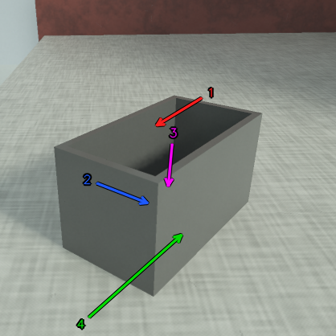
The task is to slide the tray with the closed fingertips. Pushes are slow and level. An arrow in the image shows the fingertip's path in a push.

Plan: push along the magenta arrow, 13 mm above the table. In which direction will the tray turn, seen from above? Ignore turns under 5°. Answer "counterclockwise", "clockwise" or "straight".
straight
